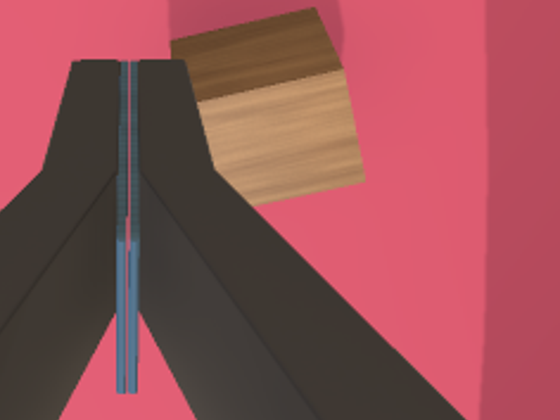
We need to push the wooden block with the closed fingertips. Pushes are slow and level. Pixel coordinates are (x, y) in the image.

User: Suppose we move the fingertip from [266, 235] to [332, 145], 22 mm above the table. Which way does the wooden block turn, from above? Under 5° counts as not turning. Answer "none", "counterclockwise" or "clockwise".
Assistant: counterclockwise
